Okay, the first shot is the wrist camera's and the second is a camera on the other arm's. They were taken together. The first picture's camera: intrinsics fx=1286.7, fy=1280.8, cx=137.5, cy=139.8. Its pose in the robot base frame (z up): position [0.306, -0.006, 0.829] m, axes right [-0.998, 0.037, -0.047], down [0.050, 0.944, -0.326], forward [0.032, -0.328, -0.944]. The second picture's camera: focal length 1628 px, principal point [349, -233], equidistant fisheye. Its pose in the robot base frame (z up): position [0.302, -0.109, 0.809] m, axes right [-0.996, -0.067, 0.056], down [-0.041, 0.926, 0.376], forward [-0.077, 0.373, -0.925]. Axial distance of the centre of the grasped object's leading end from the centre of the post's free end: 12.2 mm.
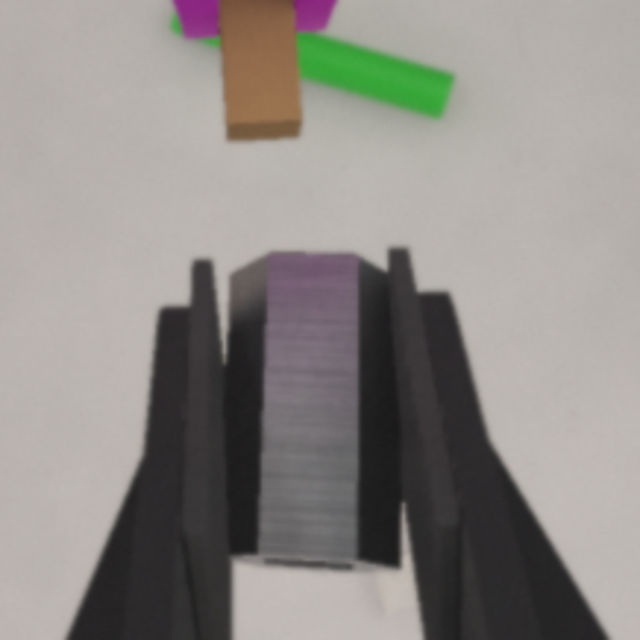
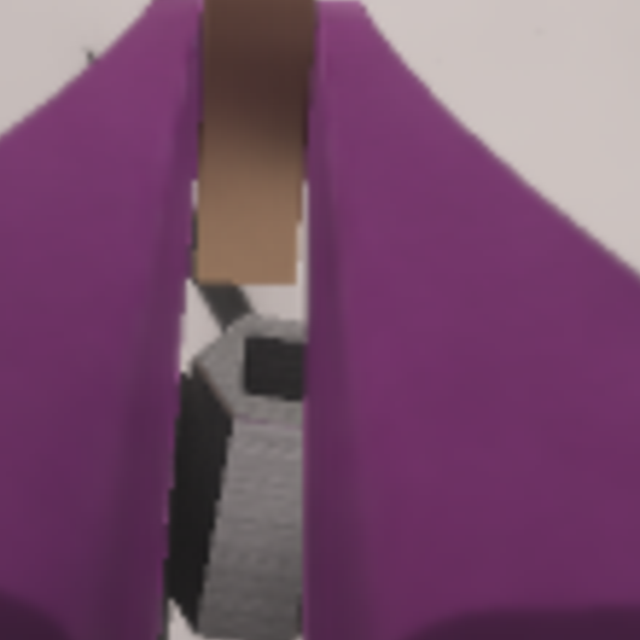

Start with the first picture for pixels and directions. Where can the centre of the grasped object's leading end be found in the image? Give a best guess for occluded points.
[314, 273]
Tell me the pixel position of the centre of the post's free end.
[263, 131]
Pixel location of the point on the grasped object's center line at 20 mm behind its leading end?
[308, 523]
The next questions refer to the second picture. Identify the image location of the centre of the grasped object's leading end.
[291, 369]
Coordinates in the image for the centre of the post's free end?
[247, 249]
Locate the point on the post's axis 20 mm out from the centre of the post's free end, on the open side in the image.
[238, 444]
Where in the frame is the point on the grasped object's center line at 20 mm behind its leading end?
[251, 562]
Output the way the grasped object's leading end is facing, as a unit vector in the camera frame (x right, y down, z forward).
[0.17, -0.94, -0.31]
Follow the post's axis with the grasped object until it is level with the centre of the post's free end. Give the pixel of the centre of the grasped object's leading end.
[300, 245]
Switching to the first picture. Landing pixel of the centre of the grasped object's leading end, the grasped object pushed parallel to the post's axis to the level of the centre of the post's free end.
[303, 130]
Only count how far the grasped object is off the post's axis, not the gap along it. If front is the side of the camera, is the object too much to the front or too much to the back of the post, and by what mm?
Too much to the back, 0.8 mm.
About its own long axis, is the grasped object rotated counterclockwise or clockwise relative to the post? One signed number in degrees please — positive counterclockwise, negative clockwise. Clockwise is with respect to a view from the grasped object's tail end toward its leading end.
3
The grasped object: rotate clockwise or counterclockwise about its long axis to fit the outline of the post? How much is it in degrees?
Clockwise, 3°
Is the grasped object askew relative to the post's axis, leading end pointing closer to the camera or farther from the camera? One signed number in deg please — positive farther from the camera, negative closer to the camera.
9
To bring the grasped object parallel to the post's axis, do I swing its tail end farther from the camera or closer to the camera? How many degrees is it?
Farther, 9°
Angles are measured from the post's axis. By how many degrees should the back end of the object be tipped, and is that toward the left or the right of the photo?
5°, toward the right.
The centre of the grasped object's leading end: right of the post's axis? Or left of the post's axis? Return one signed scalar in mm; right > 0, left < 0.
3.3
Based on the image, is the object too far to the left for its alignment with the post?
No
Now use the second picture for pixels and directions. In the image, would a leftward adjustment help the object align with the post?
Yes
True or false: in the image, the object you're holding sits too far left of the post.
False
